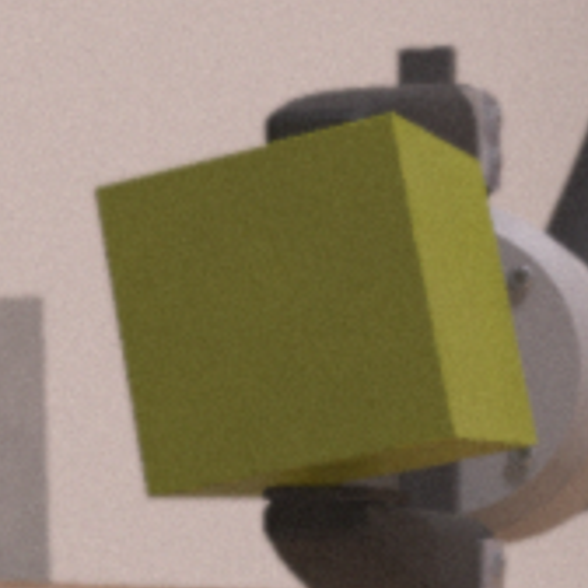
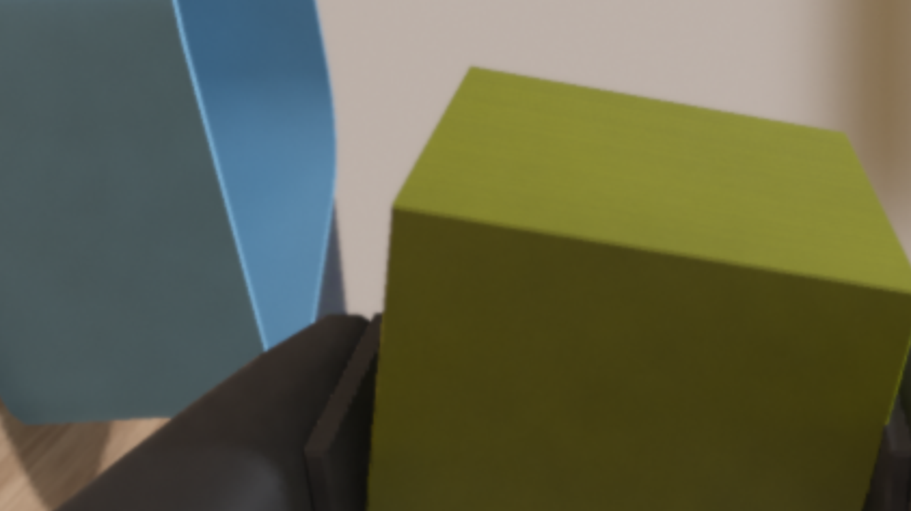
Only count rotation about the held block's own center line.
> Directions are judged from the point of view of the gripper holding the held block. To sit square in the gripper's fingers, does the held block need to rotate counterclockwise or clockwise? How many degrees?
Counterclockwise, 11 degrees
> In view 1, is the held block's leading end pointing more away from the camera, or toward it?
Toward
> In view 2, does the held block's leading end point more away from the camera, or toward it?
Away
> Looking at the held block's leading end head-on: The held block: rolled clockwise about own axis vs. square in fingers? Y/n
No
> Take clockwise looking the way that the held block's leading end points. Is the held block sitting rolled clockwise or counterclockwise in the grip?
Clockwise
